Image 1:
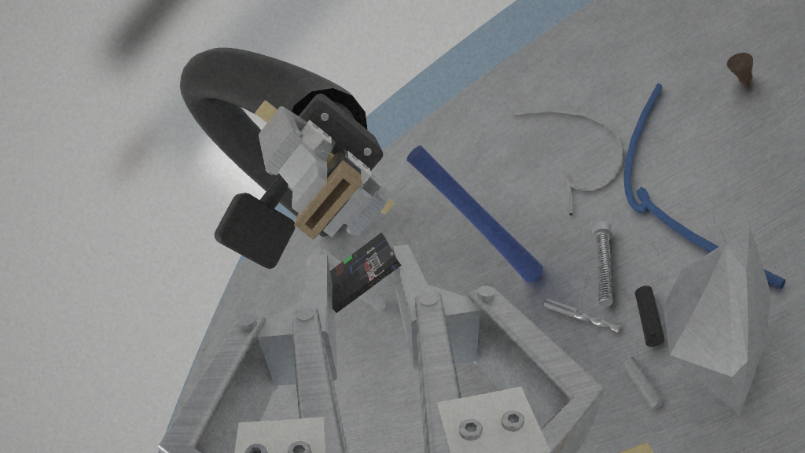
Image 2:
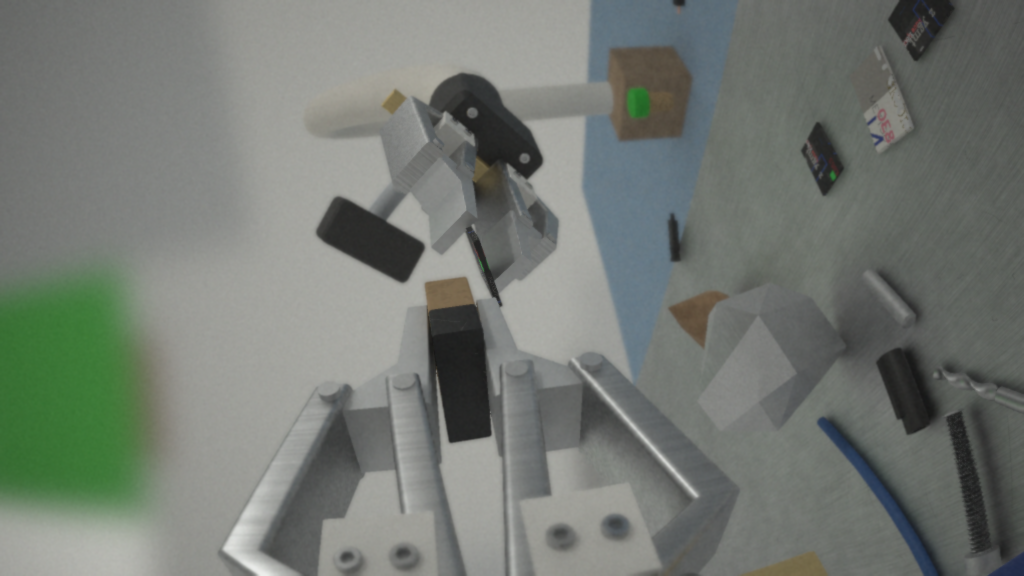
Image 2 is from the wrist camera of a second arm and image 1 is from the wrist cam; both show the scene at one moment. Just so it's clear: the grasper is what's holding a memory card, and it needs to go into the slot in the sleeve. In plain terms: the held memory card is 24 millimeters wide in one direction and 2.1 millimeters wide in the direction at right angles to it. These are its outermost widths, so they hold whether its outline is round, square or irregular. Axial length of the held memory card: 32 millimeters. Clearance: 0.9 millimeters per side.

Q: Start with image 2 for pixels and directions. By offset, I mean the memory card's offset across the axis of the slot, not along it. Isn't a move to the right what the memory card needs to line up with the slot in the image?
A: No
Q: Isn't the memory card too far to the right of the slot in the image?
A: Yes
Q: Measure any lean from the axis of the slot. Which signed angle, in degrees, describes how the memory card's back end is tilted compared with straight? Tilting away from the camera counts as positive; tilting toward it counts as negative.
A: +8°
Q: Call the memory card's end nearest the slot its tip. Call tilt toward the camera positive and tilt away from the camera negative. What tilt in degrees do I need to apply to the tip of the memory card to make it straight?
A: -8°
